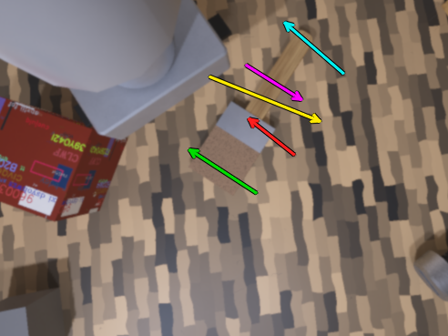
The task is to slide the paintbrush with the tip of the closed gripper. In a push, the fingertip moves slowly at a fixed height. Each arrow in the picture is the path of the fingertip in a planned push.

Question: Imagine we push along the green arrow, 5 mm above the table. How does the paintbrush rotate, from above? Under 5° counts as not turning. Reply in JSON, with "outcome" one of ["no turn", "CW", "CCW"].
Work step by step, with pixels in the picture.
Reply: The push goes from (256, 192) to (190, 149).
In the picture, it goes mostly left.
The center of mass is at (250, 120).
The push's line passes below the center of mass.
Pushing left, below the center of mass, turns it clockwise.
Answer: {"outcome": "CW"}
